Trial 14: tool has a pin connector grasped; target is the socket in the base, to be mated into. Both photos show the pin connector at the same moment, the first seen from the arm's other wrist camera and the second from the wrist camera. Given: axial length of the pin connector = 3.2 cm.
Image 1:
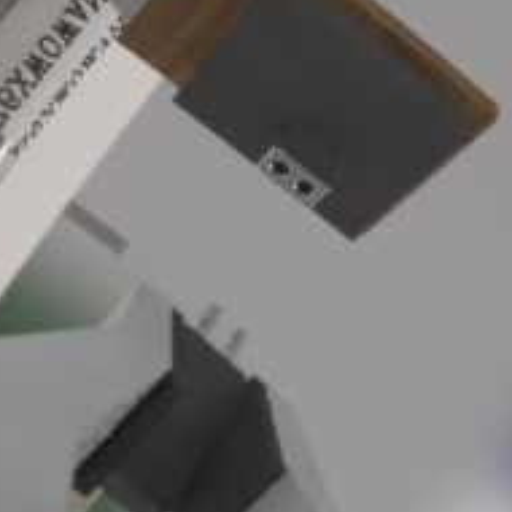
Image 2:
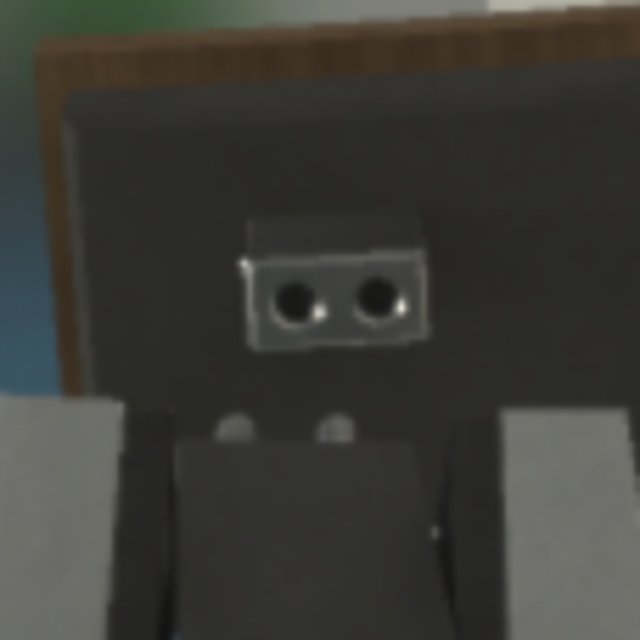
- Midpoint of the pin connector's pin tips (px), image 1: (228, 321)
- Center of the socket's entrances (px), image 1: (291, 179)
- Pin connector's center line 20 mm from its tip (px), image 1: (166, 421)
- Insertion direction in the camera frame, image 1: [0.37, -0.69, 0.63]
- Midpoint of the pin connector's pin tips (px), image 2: (286, 433)
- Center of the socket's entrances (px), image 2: (337, 303)
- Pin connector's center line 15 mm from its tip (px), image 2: (300, 559)
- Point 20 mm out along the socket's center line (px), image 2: (341, 429)
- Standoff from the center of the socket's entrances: 28.7 mm
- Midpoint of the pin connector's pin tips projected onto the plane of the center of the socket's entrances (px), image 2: (290, 249)
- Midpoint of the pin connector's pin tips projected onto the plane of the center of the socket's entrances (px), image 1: (292, 202)
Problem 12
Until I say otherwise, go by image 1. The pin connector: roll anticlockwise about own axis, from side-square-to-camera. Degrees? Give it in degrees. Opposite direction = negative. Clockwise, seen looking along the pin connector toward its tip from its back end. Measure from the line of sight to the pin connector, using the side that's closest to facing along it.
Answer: -16
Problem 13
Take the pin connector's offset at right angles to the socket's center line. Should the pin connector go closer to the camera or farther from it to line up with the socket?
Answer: Closer
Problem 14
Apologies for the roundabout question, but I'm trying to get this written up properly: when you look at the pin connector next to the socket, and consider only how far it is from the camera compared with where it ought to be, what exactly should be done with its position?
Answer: Move it closer to the camera
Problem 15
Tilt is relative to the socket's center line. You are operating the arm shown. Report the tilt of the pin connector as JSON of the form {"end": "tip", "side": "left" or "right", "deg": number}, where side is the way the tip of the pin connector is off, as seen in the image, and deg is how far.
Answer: {"end": "tip", "side": "right", "deg": 3}
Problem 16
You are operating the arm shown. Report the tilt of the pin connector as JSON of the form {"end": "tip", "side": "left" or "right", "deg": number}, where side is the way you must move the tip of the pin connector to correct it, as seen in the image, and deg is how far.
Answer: {"end": "tip", "side": "left", "deg": 3}
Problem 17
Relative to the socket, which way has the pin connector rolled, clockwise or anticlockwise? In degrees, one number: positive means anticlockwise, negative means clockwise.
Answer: -5
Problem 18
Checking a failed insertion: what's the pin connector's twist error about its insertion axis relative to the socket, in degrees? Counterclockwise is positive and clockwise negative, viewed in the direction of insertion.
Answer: -5°
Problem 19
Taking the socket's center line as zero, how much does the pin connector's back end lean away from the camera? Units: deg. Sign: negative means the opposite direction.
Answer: -1
